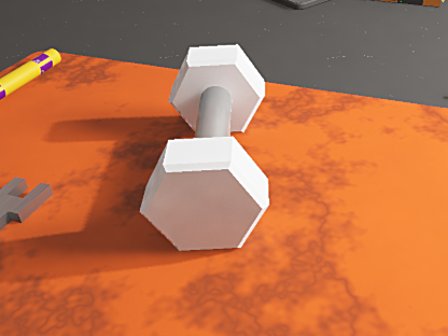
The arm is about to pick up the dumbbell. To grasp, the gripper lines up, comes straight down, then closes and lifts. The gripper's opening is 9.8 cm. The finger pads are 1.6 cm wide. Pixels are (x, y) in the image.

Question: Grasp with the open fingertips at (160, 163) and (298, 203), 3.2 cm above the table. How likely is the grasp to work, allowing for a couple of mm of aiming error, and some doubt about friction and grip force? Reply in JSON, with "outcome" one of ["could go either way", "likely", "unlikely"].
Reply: {"outcome": "could go either way"}
